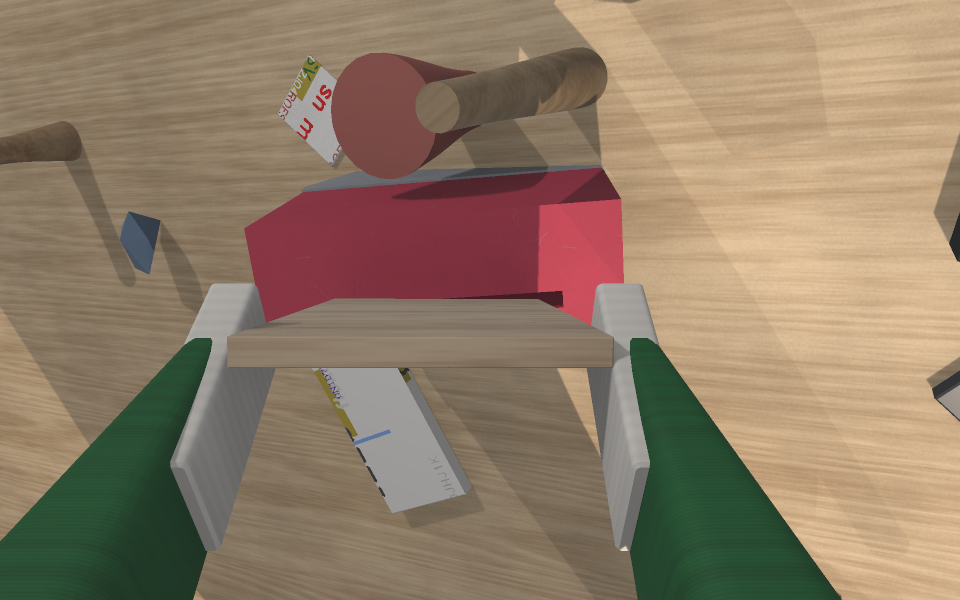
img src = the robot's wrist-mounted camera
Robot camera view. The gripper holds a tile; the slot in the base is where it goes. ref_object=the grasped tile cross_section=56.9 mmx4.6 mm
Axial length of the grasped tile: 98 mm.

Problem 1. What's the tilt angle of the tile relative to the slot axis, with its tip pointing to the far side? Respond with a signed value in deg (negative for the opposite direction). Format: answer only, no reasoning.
16

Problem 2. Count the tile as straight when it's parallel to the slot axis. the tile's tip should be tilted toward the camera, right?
yes

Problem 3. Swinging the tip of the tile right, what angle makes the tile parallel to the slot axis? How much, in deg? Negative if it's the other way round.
1

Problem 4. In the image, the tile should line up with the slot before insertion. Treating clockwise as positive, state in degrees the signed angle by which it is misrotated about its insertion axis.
+5°

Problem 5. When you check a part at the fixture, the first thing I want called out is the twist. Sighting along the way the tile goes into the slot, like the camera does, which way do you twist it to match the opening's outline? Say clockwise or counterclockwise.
counterclockwise

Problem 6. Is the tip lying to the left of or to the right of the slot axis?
Left

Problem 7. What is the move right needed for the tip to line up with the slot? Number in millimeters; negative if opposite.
6.8

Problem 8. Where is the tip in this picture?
[437, 307]

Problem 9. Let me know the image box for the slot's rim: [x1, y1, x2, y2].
[363, 290, 563, 320]

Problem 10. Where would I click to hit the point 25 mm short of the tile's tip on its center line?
[434, 314]

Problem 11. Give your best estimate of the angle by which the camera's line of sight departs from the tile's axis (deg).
4

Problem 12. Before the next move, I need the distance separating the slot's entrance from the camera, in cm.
21.0 cm

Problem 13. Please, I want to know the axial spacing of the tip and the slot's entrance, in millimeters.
5.0

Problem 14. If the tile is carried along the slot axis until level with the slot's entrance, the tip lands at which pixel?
[439, 301]
